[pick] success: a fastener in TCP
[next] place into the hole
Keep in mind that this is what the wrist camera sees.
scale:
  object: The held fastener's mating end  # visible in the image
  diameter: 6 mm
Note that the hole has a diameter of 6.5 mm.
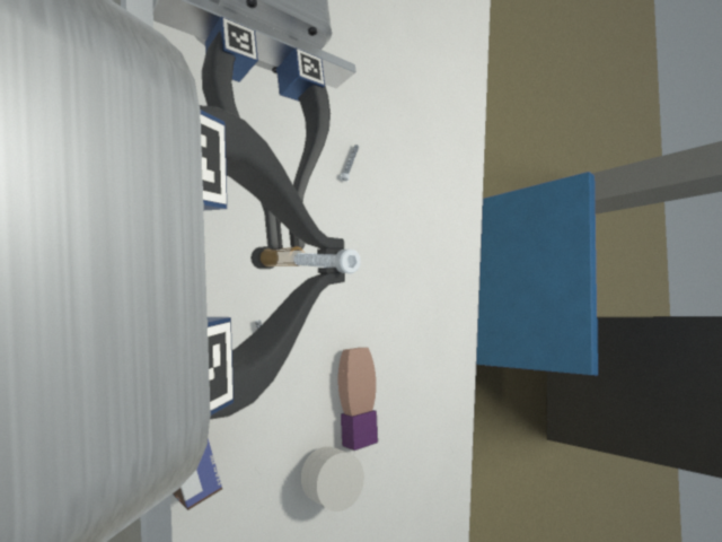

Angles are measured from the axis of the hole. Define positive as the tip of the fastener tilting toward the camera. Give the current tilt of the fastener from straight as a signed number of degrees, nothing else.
-5.6
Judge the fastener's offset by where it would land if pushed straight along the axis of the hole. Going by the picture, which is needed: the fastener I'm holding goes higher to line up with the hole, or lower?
higher
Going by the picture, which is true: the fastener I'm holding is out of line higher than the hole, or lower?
lower
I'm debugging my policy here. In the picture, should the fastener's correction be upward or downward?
Upward
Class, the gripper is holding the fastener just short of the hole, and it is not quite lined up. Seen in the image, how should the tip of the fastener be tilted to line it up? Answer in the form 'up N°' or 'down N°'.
down 2.0°
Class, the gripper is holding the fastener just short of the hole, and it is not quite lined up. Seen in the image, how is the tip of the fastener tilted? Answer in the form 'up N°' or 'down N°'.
up 2.0°
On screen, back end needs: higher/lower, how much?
Higher, 2.0°
